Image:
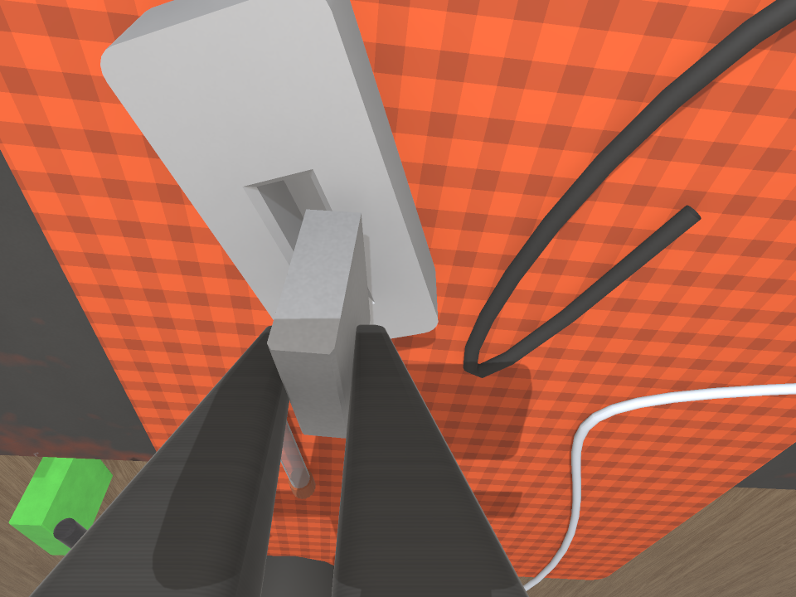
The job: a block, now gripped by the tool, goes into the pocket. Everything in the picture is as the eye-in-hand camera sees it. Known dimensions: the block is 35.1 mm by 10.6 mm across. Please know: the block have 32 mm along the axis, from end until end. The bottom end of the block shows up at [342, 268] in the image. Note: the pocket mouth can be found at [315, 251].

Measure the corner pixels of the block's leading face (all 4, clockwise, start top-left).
[311, 209], [358, 212], [367, 314], [330, 311]
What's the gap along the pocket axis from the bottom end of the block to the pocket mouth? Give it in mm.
5.2 mm
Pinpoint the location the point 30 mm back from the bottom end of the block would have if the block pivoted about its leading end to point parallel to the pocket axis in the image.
[327, 384]
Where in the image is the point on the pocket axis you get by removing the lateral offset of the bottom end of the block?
[312, 267]
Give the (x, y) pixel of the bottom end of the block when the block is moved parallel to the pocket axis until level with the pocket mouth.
[344, 252]
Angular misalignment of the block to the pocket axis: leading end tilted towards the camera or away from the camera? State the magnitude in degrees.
Towards, 7 degrees
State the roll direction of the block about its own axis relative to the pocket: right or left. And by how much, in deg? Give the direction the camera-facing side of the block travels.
Right, 16 degrees
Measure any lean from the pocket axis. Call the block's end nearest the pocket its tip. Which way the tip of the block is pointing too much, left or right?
It points too much to the right.
